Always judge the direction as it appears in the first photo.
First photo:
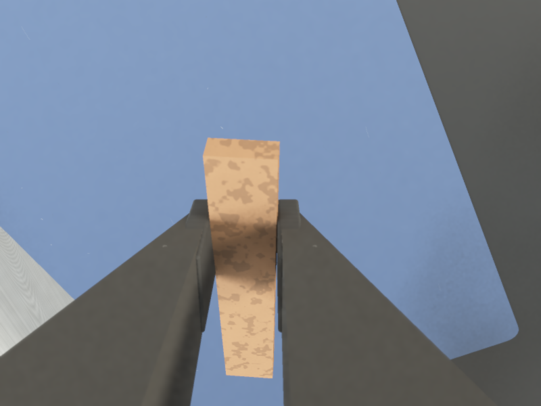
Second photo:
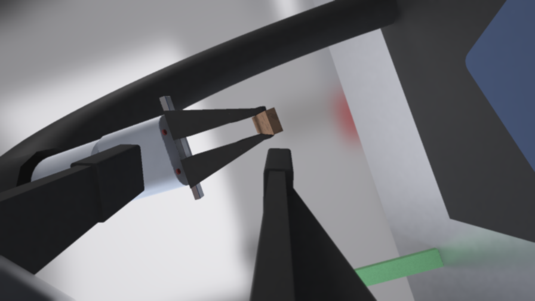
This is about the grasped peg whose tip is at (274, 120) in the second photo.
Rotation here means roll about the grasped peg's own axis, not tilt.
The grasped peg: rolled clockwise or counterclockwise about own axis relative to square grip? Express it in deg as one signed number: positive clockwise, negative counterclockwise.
4
